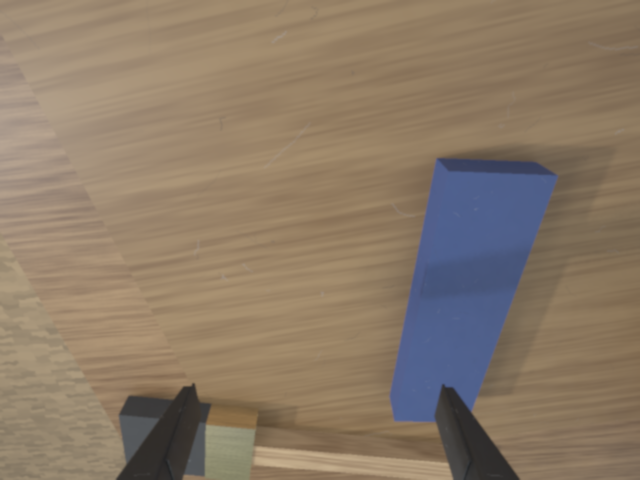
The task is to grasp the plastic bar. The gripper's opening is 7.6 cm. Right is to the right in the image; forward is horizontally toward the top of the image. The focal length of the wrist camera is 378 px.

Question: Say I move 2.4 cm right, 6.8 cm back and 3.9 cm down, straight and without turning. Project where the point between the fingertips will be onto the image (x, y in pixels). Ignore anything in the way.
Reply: (367, 424)

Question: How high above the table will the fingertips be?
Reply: 2.1 cm

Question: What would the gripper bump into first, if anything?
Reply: Nothing

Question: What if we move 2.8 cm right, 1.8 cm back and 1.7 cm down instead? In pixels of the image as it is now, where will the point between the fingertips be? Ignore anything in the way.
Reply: (392, 393)

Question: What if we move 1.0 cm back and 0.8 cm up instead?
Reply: (318, 441)

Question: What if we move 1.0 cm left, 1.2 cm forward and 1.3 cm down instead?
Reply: (287, 341)

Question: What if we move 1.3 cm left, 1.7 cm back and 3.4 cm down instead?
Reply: (286, 355)
